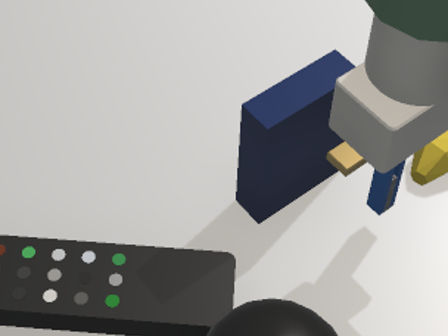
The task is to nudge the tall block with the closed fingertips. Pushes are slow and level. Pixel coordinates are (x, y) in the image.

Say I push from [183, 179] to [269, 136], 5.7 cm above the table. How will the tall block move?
It slides along with almost no turn.
